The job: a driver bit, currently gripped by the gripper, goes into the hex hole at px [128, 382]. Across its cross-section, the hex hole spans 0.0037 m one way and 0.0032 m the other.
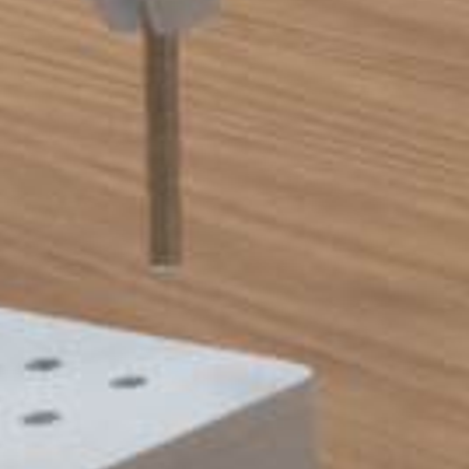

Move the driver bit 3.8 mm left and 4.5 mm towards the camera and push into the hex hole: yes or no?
No. Swing the driver bit's top 3.2 degrees left and 7.3 degrees towards the camera, pivoting on its tip. Turn it 2.4 degrees counterclockwise, as seen from its top. Then make that move, and push it straight in.
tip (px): [164, 265]
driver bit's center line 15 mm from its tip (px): [160, 88]
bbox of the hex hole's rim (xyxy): [108, 376, 149, 388]
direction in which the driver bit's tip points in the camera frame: [0.01, 0.99, 0.11]
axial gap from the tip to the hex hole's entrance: 8.6 mm
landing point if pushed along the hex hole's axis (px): [171, 362]
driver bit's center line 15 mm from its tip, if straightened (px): [151, 92]
